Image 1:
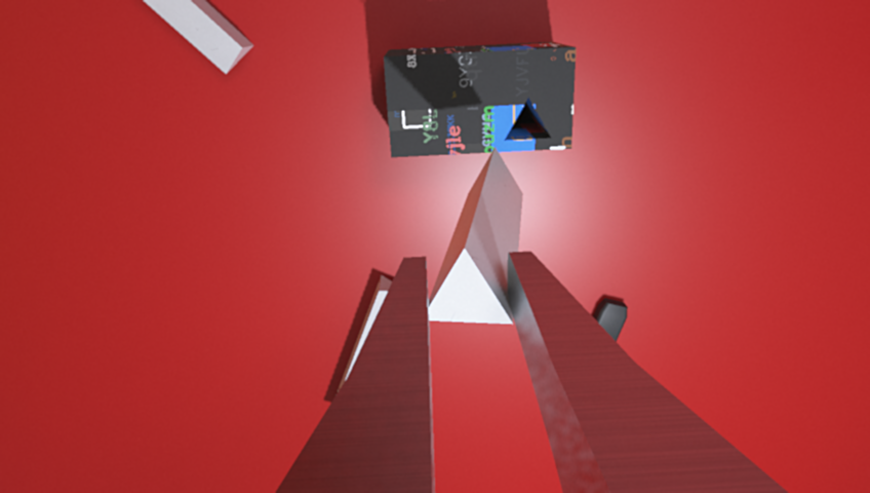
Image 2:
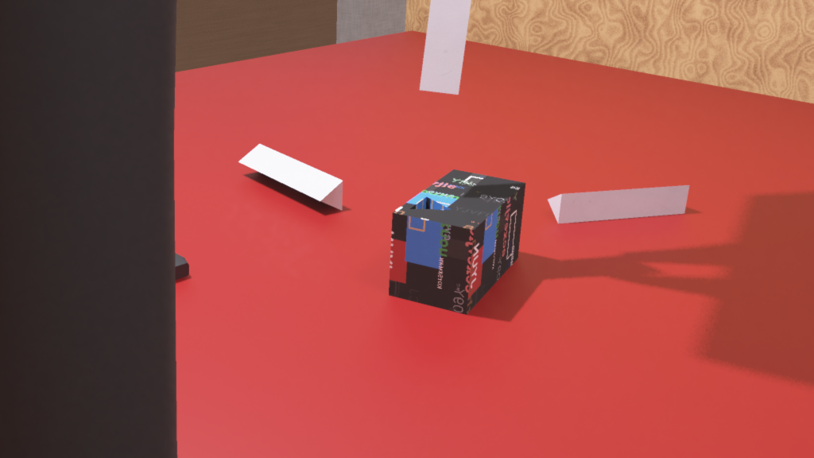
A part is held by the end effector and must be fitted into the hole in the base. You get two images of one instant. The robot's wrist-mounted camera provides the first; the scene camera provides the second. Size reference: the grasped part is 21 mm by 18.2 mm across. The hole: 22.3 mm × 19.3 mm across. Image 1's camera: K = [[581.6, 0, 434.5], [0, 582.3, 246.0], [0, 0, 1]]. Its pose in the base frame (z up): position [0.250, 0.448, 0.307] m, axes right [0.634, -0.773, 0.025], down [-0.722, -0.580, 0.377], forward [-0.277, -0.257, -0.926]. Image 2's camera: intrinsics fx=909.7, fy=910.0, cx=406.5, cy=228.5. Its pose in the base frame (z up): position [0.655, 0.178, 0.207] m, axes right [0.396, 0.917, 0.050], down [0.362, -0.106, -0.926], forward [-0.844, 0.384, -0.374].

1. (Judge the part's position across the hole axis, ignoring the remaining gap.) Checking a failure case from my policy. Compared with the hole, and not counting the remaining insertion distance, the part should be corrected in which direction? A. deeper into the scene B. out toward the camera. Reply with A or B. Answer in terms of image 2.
B
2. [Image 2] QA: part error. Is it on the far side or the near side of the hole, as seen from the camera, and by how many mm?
Far side, 23.7 mm
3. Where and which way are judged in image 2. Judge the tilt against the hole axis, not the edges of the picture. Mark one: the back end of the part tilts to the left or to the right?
right
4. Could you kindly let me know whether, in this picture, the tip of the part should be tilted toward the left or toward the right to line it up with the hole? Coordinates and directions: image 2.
The tip should be tilted toward the right.
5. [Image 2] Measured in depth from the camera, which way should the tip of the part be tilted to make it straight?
Away from the camera
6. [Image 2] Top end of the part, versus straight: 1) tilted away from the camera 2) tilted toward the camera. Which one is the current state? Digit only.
1
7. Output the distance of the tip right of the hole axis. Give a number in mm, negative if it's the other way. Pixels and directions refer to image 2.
0.5
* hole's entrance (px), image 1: (528, 125)
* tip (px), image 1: (495, 178)
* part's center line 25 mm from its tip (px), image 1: (490, 198)
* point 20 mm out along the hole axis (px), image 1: (536, 134)
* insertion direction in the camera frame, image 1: [-0.03, -0.38, 0.93]
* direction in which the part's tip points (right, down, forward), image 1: [0.16, -0.38, 0.91]
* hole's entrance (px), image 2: (429, 204)
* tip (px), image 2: (437, 91)
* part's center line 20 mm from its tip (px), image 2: (442, 53)
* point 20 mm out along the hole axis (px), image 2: (431, 169)
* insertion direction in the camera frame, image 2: [-0.05, 0.93, 0.37]
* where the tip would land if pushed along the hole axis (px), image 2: (431, 190)
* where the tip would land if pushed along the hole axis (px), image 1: (480, 145)
